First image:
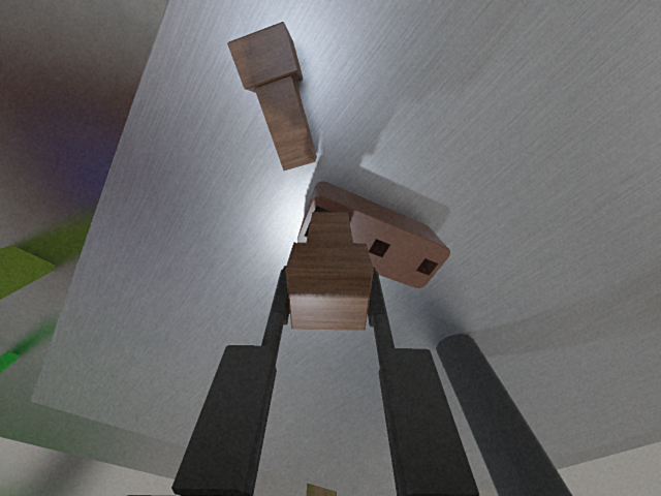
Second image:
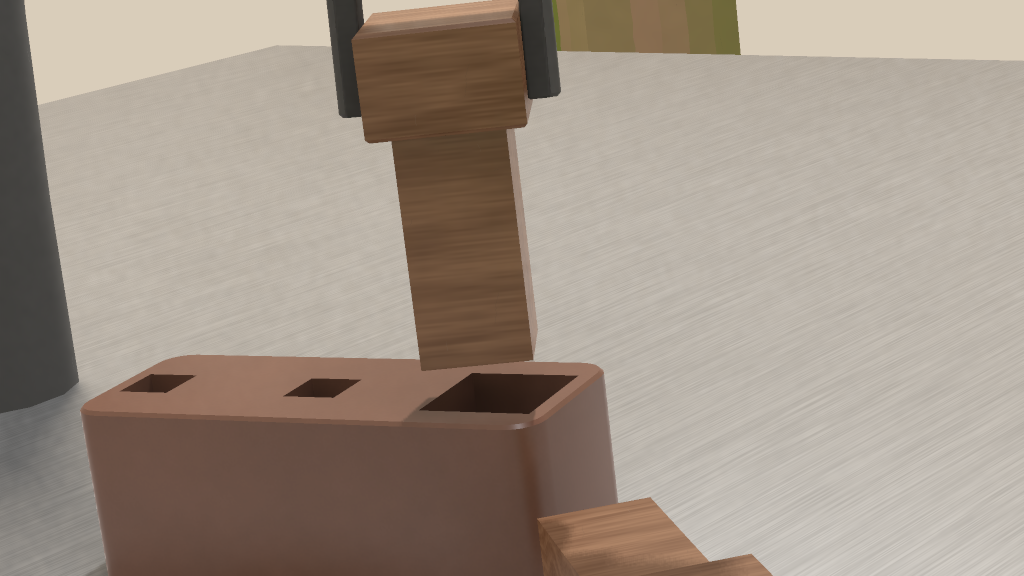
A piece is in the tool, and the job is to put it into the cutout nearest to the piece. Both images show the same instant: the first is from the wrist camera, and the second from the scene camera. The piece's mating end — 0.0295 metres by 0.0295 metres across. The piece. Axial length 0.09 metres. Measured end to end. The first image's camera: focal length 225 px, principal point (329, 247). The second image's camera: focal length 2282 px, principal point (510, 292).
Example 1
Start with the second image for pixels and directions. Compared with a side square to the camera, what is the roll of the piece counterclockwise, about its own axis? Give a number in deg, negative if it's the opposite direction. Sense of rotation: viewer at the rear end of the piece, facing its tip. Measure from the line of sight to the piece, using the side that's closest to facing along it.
-6

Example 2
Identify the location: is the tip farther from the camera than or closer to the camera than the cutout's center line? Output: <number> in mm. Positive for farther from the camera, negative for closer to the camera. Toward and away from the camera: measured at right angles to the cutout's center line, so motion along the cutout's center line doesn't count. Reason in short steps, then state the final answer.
The second image: tip at (480, 349), cutout at (499, 392)
The first image: tip at (329, 228), cutout at (326, 227)
Let g be the gap along the axis, d the offset away from the second image's camera, and s the offset to the right in the second image
s ≈ -3.6 mm
In the second image it looks 12.0 mm out along the axis: 0.96 g + 0.29 d = 12.0
In the first image it looks 0.5 mm out along the axis: 0.42 g + 0.9 d + 0.11 s = 0.5
Solving: g = 14.2 mm, d = -5.6 mm
Answer: -5.6

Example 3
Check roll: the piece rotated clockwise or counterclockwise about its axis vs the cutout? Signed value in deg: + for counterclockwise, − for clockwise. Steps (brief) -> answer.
Across its tip, its midline runs from (426, 355) to (535, 344)
Matched to the cutout, that would run from (432, 348) to (530, 350)
So it's rolled about 22° counterclockwise
Answer: 22
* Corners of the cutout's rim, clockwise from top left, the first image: (316, 205), (350, 219), (335, 248), (303, 236)
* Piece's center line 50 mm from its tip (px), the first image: (329, 260)
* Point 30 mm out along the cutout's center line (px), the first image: (325, 243)
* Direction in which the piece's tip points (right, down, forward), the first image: [0.01, -0.50, 0.87]
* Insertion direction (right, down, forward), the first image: [0.01, -0.50, 0.87]
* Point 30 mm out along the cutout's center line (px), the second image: (486, 286)
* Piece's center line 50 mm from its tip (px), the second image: (458, 167)
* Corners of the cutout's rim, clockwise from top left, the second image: (418, 410), (471, 373), (578, 375), (529, 413)
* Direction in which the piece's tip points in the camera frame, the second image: [0.12, 0.96, 0.25]
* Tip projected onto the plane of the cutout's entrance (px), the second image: (487, 400)
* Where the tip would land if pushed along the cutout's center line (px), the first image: (329, 221)
